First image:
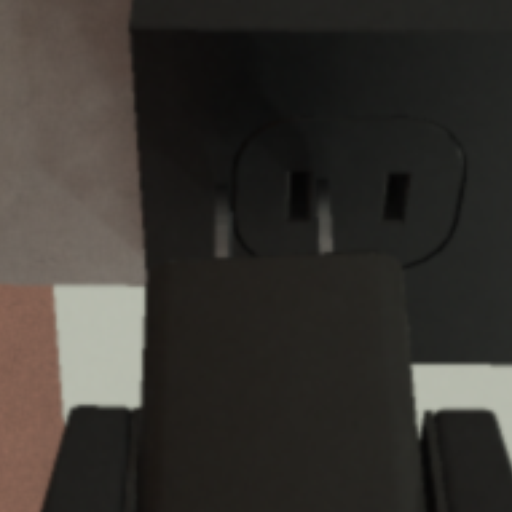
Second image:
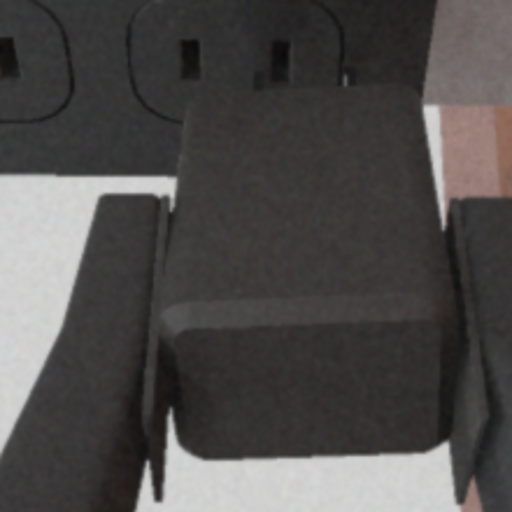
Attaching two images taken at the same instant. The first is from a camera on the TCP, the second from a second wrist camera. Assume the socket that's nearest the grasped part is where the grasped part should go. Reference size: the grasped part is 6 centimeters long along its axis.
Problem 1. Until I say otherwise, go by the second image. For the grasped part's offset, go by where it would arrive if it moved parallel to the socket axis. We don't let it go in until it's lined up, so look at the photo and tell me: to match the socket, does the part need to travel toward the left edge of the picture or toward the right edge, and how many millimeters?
Toward the left edge, 9.8 mm
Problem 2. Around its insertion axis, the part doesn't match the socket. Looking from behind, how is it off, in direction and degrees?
Counter-clockwise by 5°
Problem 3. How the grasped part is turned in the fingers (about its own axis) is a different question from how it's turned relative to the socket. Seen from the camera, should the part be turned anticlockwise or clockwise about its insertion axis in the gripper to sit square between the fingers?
Clockwise
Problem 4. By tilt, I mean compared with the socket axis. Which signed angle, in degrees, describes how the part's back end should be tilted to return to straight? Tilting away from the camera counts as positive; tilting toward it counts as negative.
+11°
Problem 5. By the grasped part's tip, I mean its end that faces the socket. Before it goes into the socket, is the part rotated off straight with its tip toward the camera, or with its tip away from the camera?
It's rotated with its tip away from the camera.
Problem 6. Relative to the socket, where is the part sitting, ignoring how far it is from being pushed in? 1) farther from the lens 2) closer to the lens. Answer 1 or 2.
1
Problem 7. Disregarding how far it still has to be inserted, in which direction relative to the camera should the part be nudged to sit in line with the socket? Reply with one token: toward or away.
toward
